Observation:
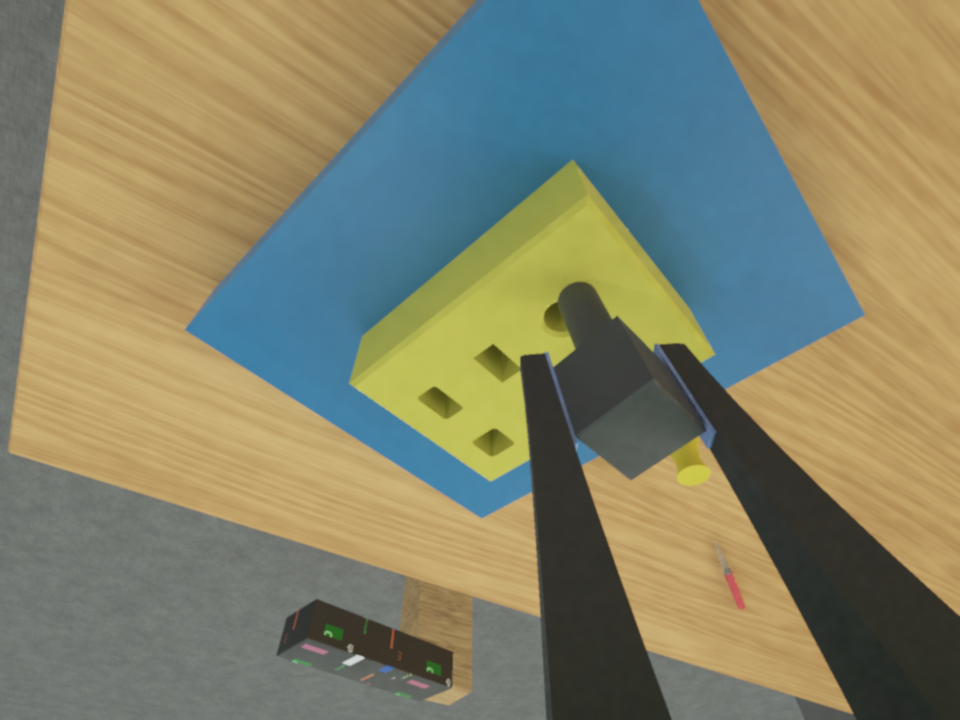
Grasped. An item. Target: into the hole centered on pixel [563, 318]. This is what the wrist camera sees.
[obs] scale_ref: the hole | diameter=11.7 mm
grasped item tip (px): (577, 300)
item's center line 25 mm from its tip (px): (600, 347)
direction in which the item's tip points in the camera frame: [-0.07, -0.56, 0.83]
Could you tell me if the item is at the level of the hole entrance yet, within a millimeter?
no
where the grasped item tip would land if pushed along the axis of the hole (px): (574, 290)
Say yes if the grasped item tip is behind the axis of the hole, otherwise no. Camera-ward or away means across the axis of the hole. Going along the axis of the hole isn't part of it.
no
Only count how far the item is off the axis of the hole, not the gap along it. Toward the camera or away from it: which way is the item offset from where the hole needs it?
Toward
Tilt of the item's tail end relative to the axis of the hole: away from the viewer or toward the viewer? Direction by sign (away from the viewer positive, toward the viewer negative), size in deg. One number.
-4
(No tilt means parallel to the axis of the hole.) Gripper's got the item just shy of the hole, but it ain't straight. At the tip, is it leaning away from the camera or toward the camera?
Away
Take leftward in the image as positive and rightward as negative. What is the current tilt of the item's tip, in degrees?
5°
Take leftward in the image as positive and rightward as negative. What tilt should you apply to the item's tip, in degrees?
-5°
